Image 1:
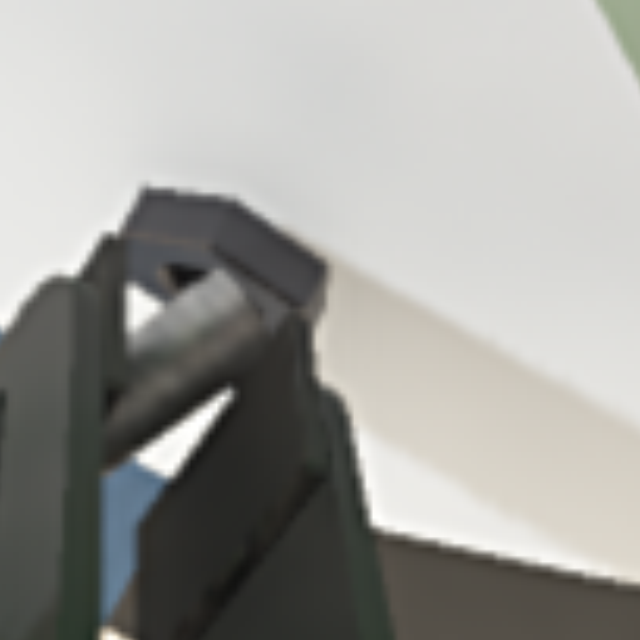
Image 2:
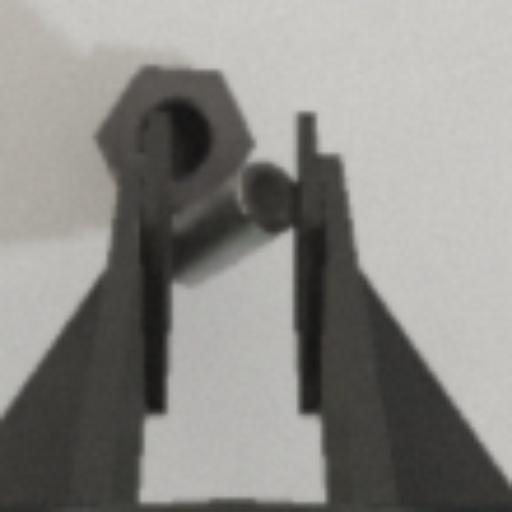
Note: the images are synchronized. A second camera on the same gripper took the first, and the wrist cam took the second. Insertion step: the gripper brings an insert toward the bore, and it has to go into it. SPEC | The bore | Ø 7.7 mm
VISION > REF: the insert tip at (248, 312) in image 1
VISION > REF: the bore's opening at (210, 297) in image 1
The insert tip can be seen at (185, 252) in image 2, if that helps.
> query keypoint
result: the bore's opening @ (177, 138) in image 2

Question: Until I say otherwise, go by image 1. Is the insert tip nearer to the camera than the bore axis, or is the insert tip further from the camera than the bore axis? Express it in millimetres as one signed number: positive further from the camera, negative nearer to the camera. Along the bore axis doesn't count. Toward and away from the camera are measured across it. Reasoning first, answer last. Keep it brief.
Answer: Tip at (248, 312), bore at (210, 297)
Gap along the axis ≈ 4.1 mm
Pushed straight in, it lands at (273, 263)
Its miss has a component of 58.9 px nearer to the camera
Scale that way ≈ 5.22 px/mm
Offset = 58.9 / 5.22 = 11.3 mm
So: -11.3
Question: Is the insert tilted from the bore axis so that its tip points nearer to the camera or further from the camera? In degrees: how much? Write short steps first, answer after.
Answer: If it were straight, the insert would be seen about 69° from end-on
It's seen about 82° from end-on
Its rear end leans 82 - 69 = 13° further from the camera, so its tip points nearer to the camera
So: Nearer, 13°
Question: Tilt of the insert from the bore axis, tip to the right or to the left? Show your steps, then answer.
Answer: Tip at (248, 312)
10 mm back along its center line: (127, 397)
If it were straight, that would be at (183, 437)
The difference has a component of 68.6 px to the left
At about 15.05 px/mm, that's 68.6 / 15.05 = 4.6 mm
Its rear end leans asin(4.6 / 10) = 27° that way, so its tip points to the right
So: Right
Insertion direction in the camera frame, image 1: [0.45, -0.74, 0.50]
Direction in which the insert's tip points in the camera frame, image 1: [0.82, -0.54, 0.20]
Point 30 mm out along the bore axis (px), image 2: (224, 106)
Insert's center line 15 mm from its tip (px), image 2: (266, 198)
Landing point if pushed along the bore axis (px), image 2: (180, 252)
